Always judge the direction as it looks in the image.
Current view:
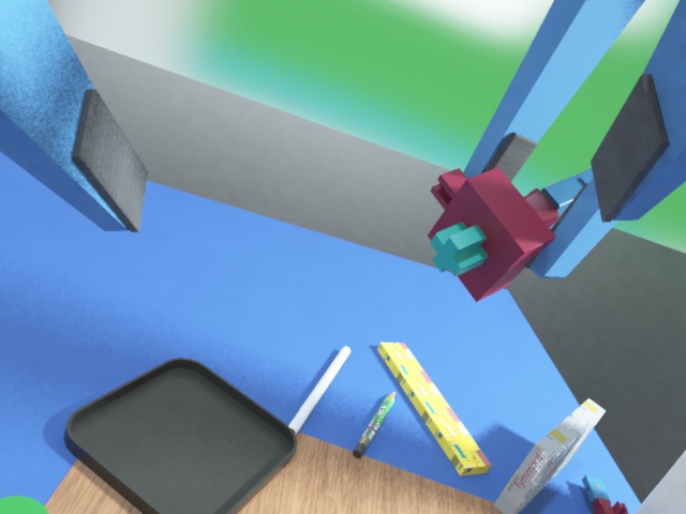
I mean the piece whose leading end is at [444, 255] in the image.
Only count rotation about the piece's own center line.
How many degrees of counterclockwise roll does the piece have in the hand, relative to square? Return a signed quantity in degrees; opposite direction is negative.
-16
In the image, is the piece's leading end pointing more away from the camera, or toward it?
Toward
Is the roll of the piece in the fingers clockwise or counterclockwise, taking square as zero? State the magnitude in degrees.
Clockwise, 16°
